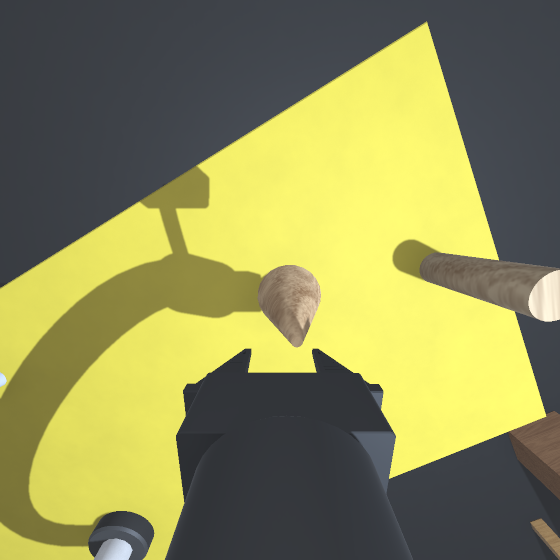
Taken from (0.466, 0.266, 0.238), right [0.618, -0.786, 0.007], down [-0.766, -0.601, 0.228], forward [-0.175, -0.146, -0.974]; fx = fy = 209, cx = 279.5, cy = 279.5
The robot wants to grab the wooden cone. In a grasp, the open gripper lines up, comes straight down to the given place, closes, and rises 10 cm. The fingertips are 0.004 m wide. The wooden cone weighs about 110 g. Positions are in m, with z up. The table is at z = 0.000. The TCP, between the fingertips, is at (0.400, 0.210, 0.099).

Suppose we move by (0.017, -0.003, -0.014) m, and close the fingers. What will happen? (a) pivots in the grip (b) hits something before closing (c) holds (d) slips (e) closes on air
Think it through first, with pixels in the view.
Open fingertips: (268, 328) and (325, 328)
Their height above the table: 0.085 m
Way in: clear.
The fingers overlap it by 0.020 m from their tips.
Width at the pads: 0.021 m
Once gripped, the pads press on it about 20° from head-on.
Weight: about 110 g
Center of mass: (290, 304), 0.001 m horizontally from the middle of where it's gripped
The pads can hold that.
Answer: c

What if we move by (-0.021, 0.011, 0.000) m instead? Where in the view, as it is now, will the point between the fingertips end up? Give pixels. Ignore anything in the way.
(253, 362)

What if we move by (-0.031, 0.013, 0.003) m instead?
(242, 372)
